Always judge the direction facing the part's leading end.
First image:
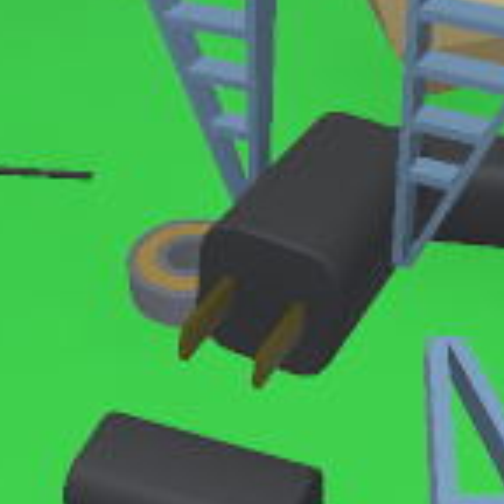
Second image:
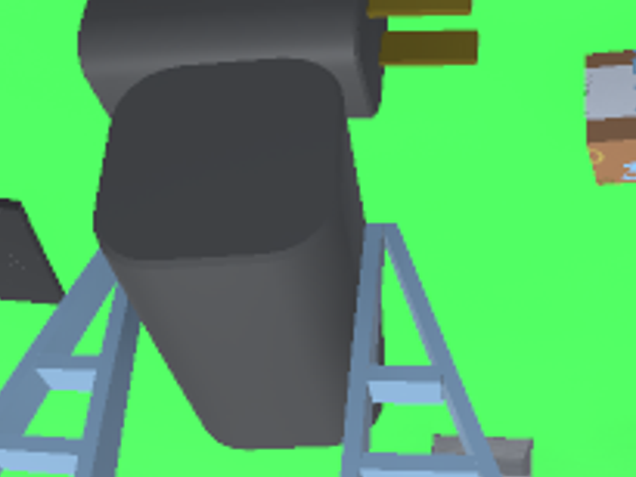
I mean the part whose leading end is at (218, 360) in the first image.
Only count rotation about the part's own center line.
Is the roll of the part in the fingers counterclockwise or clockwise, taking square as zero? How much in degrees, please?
5° clockwise
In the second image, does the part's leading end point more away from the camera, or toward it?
away
